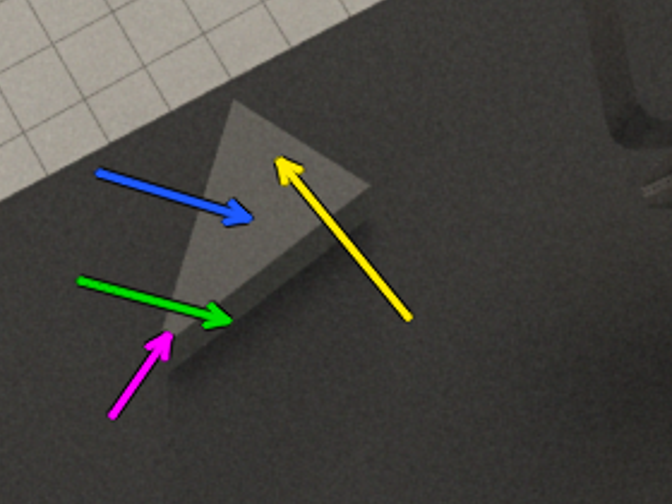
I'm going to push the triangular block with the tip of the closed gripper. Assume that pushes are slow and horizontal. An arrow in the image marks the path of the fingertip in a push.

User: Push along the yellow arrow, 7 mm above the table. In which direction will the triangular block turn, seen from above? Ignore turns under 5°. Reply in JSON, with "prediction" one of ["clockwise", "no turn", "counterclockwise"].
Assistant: {"prediction": "counterclockwise"}
